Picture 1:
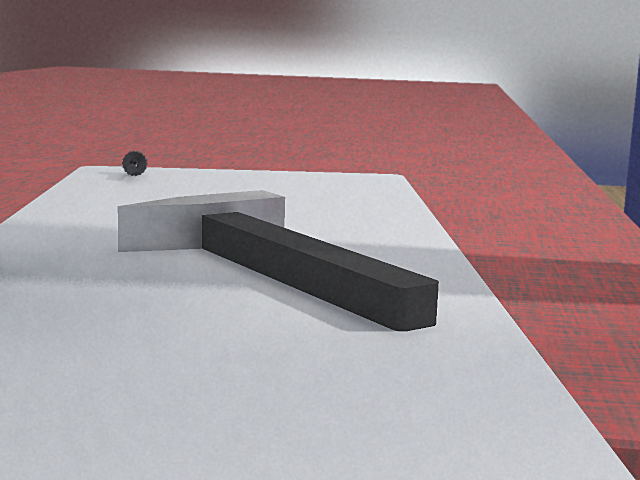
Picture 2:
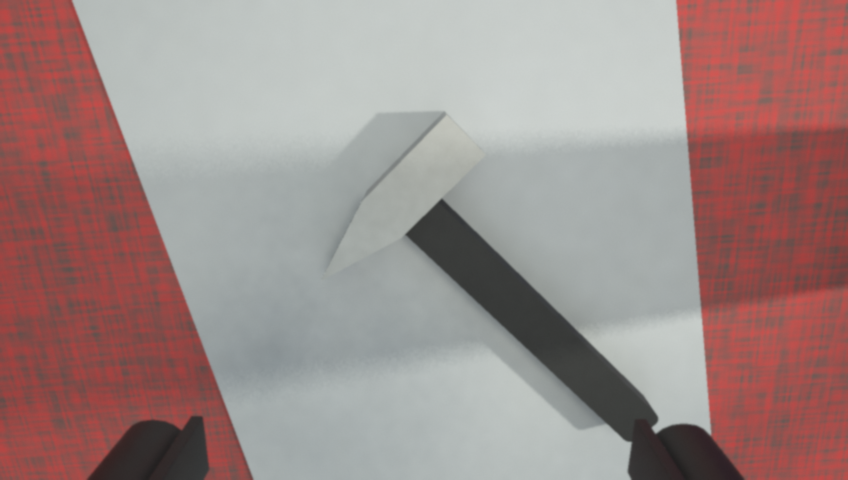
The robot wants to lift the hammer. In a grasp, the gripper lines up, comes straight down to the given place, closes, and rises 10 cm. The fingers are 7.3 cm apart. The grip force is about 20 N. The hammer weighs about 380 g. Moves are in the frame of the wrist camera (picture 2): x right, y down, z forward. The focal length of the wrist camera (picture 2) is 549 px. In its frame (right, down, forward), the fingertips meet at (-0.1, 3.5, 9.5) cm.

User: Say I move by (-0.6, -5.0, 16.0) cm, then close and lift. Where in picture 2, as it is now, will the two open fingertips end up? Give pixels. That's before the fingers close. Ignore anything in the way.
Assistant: (330, 206) and (488, 208)

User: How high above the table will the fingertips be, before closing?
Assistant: 1.7 cm

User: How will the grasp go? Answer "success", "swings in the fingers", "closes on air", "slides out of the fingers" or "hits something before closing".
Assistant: success

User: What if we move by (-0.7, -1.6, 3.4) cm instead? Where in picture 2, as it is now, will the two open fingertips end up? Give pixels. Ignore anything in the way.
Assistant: (235, 321) and (546, 323)

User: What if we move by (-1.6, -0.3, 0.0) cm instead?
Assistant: (117, 424) and (540, 427)
